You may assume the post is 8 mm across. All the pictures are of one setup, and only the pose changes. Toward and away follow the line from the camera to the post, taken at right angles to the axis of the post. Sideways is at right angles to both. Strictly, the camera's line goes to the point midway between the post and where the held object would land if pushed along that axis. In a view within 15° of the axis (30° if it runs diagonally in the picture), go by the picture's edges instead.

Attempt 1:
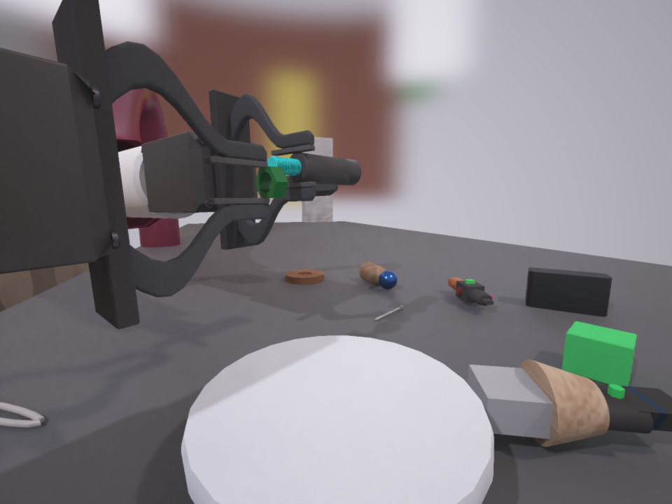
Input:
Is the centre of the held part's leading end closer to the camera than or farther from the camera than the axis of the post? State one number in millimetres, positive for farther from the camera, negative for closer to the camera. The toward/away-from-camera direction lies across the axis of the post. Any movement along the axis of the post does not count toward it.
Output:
-6
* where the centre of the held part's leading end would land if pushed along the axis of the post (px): [279, 183]
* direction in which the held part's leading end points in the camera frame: [0.64, -0.14, 0.75]
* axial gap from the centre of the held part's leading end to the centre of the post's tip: 1 mm

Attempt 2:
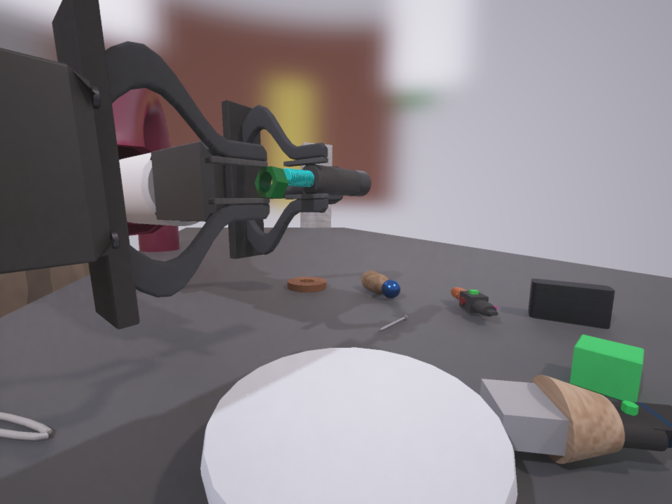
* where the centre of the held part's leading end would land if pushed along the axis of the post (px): [285, 184]
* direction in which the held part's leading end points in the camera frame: [0.61, -0.04, 0.79]
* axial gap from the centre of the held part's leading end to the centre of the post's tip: 5 mm

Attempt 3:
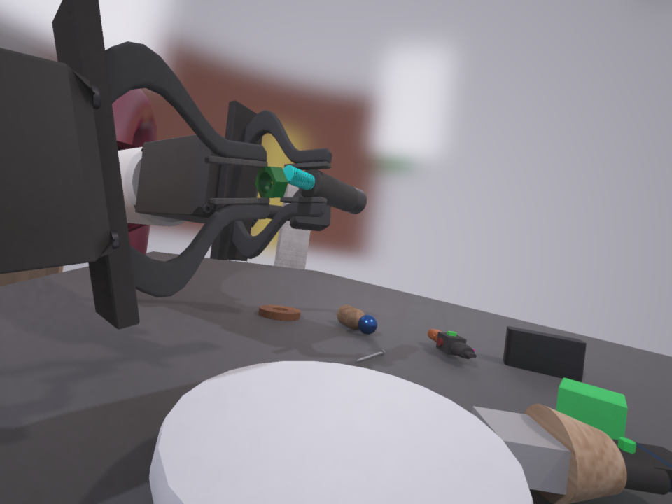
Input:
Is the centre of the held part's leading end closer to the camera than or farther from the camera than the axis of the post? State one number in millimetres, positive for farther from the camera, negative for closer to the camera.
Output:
1
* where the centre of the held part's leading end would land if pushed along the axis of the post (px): [281, 184]
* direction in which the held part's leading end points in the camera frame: [0.64, -0.14, 0.75]
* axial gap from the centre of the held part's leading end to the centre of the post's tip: 2 mm

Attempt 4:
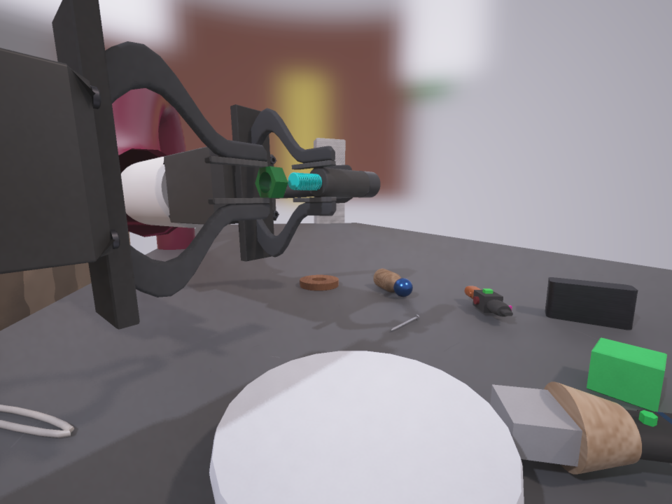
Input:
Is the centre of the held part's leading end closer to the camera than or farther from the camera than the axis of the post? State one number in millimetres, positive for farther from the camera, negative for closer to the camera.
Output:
2
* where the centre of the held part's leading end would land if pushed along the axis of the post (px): [290, 183]
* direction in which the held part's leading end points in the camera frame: [0.66, -0.11, 0.74]
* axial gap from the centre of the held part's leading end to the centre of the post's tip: 7 mm

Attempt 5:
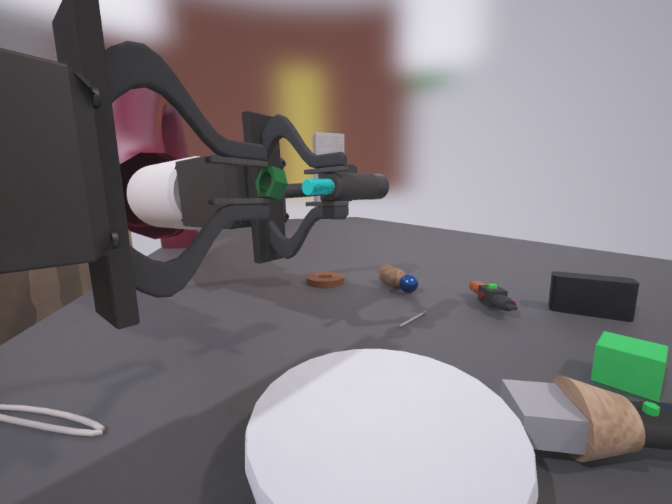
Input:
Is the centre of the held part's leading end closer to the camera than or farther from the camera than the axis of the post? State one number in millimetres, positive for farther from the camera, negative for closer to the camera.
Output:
4
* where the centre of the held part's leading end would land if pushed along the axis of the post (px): [302, 185]
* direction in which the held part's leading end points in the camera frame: [0.66, 0.07, 0.75]
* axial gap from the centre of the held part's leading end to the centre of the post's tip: 14 mm

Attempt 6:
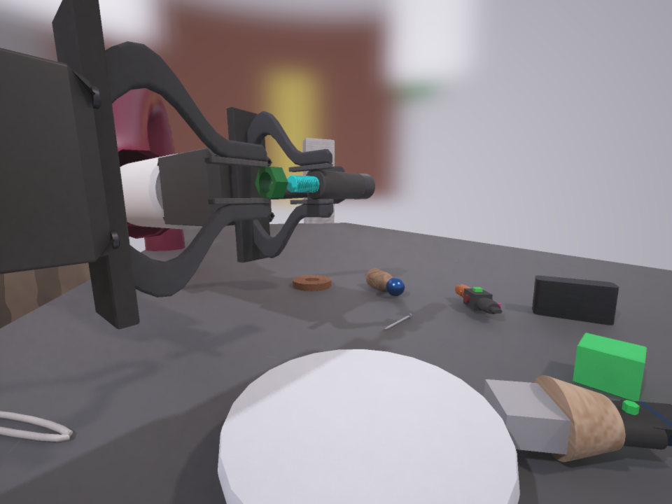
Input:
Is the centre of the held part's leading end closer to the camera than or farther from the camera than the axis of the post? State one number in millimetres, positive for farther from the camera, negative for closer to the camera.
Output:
0
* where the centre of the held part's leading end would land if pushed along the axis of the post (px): [291, 183]
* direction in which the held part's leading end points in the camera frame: [0.64, -0.14, 0.75]
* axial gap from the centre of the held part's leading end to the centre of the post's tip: 8 mm

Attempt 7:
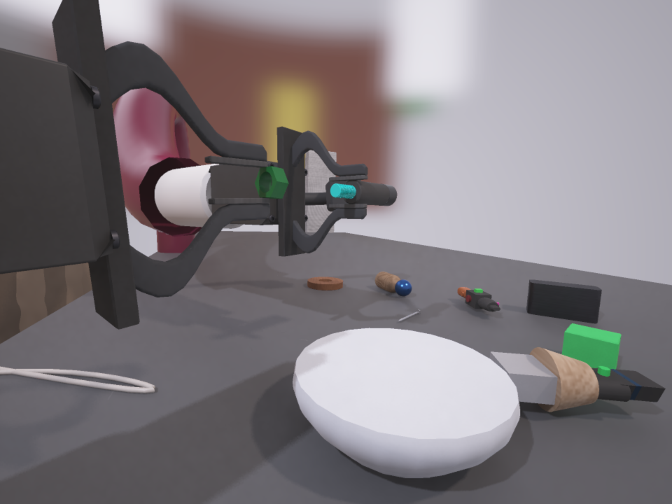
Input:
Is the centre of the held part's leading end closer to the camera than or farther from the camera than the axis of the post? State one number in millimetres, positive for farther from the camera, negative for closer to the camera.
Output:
-5
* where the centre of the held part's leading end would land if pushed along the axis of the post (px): [342, 190]
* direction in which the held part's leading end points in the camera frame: [0.62, -0.04, 0.78]
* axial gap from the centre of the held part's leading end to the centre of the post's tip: 47 mm

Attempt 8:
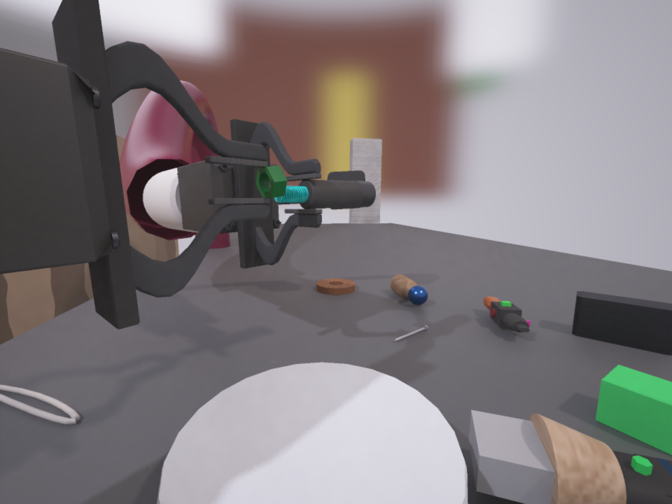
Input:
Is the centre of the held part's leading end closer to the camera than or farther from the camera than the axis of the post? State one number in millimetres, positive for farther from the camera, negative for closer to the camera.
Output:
-6
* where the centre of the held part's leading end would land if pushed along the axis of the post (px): [284, 181]
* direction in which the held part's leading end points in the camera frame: [0.71, -0.25, 0.66]
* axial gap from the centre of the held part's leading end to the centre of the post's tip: 3 mm
